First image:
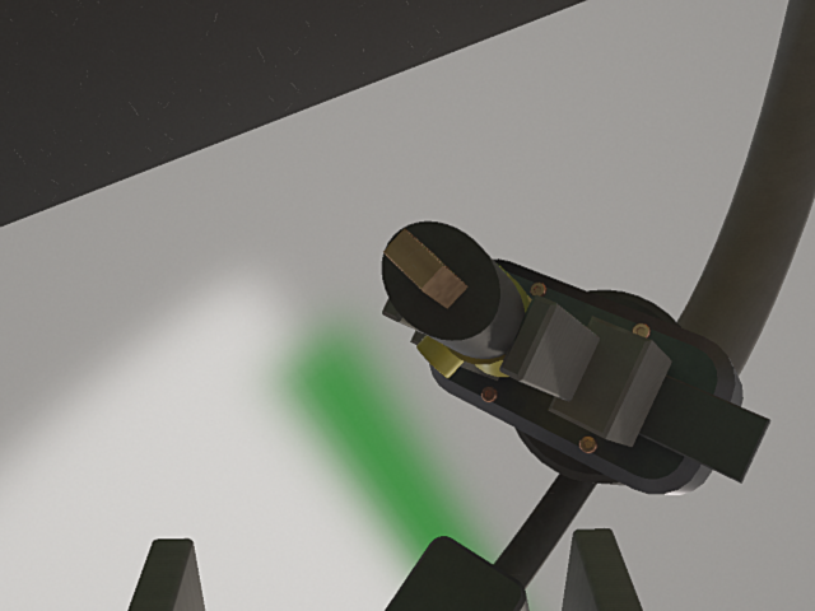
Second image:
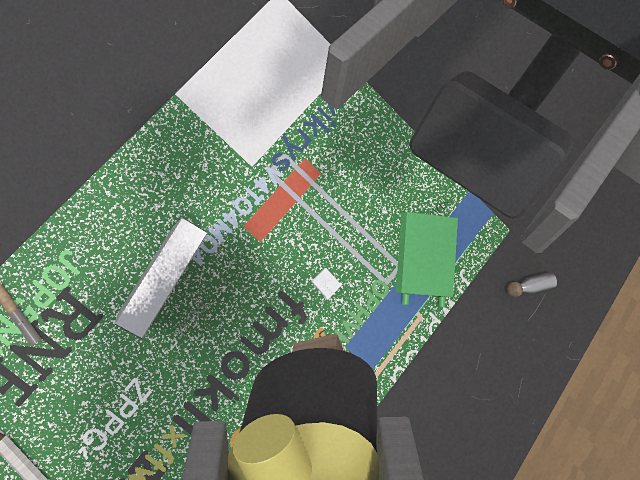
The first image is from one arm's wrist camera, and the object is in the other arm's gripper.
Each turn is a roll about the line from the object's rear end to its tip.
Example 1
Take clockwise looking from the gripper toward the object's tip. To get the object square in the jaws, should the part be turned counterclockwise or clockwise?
Clockwise
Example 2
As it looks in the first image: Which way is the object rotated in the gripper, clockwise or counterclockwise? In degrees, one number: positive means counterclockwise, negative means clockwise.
-18.6
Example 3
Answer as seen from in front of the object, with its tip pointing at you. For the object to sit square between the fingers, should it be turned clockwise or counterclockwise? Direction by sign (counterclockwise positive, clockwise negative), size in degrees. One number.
18.6
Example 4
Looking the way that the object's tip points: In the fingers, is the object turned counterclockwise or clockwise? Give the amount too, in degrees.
Counterclockwise, 18.6°
